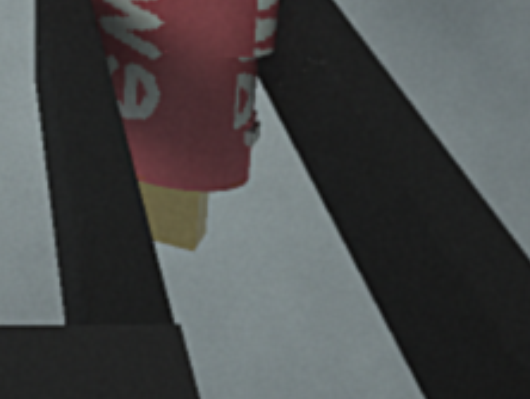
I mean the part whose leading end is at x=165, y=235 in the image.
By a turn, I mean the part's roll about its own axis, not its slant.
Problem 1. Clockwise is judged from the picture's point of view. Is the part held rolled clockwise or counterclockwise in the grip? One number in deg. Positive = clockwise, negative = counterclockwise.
+27.2
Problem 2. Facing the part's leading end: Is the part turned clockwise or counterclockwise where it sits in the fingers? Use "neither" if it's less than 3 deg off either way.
counterclockwise
